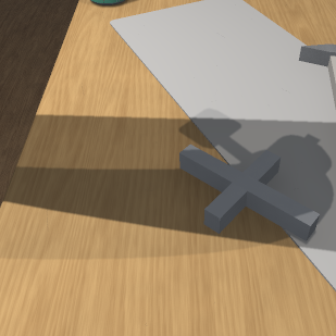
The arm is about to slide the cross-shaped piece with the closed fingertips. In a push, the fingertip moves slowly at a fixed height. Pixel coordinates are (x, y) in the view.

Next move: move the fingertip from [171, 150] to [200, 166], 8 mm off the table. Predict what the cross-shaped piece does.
It slides along with almost no turn.
